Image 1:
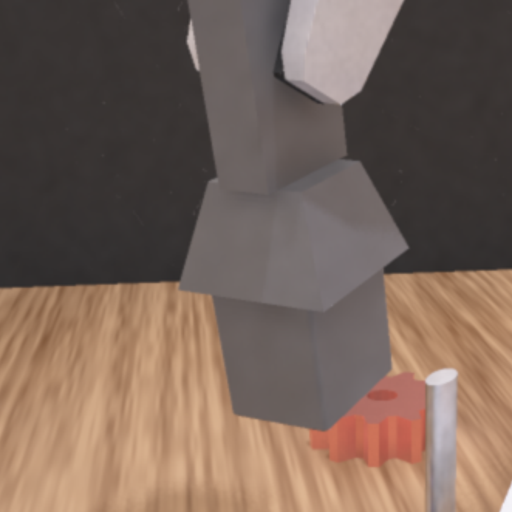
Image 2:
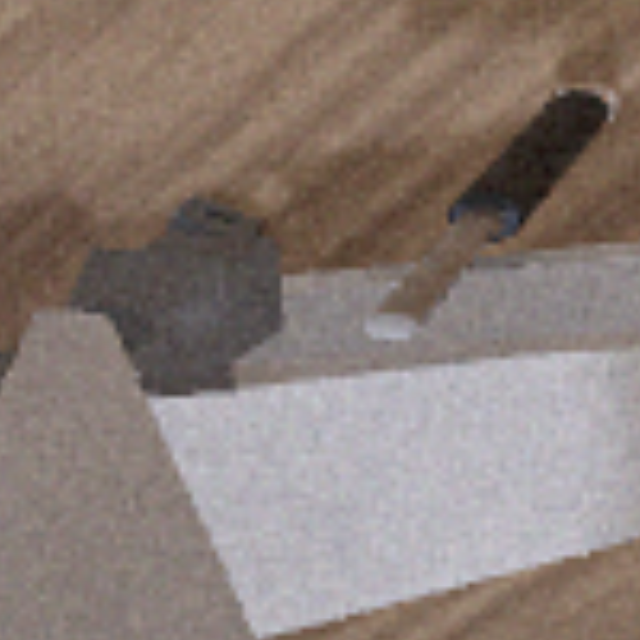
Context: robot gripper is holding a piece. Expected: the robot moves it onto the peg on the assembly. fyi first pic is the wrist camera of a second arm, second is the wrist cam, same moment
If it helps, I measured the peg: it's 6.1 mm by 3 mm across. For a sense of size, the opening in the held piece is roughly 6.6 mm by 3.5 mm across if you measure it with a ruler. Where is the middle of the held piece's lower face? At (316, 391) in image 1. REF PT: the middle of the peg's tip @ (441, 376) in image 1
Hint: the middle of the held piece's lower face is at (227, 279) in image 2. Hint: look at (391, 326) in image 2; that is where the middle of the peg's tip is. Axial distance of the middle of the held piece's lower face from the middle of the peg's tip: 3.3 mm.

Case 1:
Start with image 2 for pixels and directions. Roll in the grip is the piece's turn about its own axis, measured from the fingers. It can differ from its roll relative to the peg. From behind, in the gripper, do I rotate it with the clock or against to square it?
with
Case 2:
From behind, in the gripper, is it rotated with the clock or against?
against
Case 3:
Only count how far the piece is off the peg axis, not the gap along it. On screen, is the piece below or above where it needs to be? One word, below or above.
above
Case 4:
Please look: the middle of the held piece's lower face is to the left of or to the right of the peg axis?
Left
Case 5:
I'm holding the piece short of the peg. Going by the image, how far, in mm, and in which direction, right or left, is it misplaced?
17.7 mm, left
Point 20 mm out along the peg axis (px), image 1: (443, 207)
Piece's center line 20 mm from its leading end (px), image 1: (291, 201)
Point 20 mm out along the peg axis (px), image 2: (333, 392)
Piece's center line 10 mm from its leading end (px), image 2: (179, 308)
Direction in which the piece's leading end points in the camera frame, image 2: [0.56, -0.32, 0.76]
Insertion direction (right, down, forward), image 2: [0.43, -0.33, 0.84]
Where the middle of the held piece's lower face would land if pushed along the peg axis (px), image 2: (237, 270)
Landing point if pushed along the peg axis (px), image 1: (317, 421)
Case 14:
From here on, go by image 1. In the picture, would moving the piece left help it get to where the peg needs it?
No
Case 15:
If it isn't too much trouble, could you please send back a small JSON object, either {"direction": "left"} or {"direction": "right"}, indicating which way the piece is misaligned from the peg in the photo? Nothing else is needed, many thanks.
{"direction": "left"}
